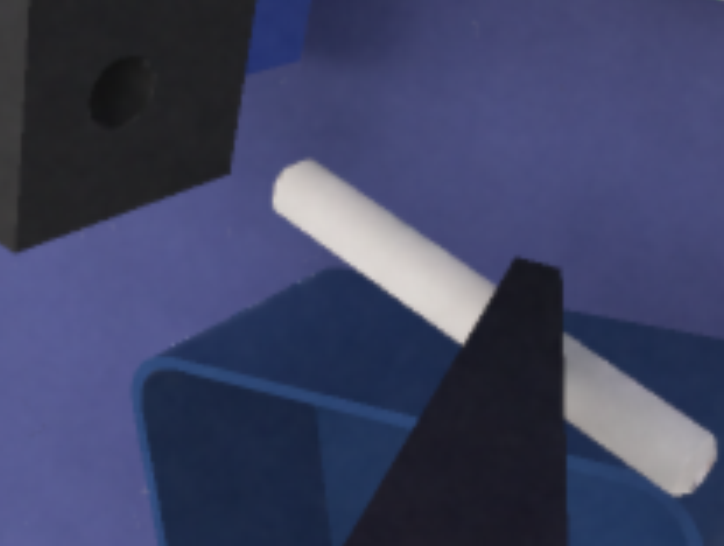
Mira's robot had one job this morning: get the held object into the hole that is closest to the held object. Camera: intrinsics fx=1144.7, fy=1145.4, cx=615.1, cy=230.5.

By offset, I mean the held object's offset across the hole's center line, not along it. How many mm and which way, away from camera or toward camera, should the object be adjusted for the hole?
1.2 mm toward the camera.

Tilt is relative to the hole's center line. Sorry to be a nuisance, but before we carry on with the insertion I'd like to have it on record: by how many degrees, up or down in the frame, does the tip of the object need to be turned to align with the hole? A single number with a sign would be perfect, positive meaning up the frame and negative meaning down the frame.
-5°

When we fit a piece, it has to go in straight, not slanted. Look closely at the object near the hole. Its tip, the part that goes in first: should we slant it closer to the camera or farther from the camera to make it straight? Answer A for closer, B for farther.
A

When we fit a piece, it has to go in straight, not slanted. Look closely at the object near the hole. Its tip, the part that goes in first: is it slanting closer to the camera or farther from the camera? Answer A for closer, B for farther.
B
